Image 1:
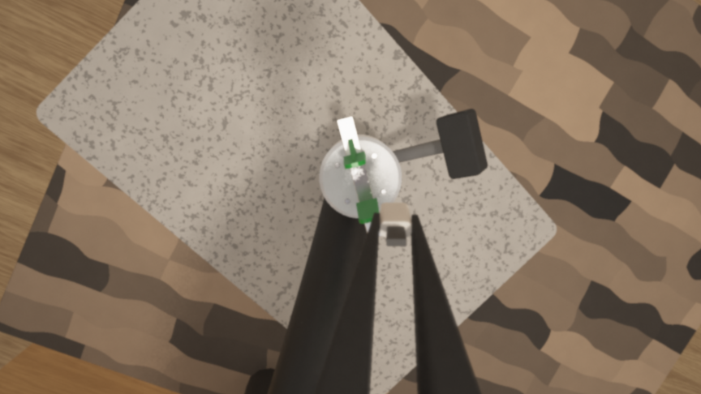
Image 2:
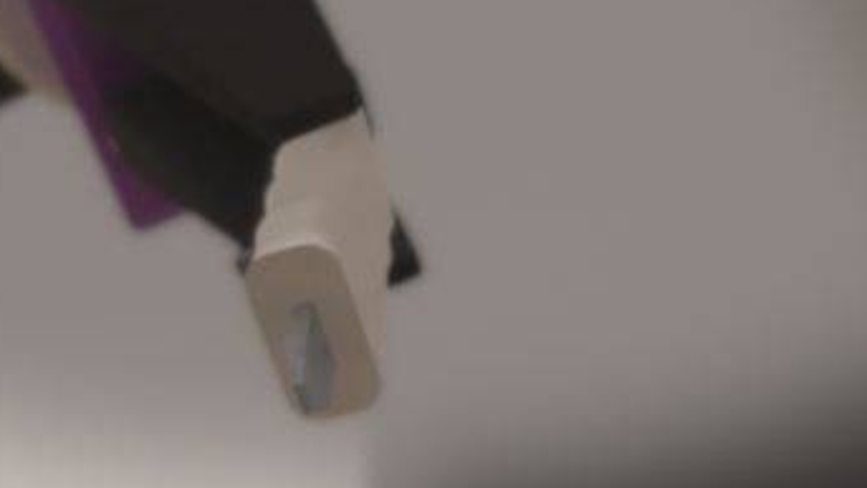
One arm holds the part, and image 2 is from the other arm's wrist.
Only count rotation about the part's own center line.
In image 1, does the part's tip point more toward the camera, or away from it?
Away
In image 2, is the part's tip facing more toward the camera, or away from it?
Toward
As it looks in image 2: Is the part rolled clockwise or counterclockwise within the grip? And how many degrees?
Clockwise, 2°
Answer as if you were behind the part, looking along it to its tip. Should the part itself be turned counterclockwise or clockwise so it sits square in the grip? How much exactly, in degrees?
Clockwise, 2°
